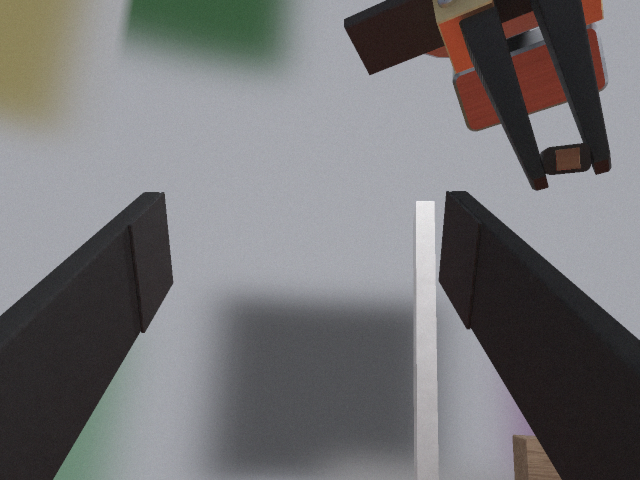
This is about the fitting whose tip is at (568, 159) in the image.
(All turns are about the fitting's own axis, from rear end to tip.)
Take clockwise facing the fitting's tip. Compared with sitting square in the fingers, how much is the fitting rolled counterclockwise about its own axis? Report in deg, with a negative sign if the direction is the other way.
-11

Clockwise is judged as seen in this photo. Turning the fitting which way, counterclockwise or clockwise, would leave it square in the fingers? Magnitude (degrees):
11 degrees counterclockwise

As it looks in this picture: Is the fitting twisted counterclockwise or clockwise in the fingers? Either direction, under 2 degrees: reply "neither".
clockwise
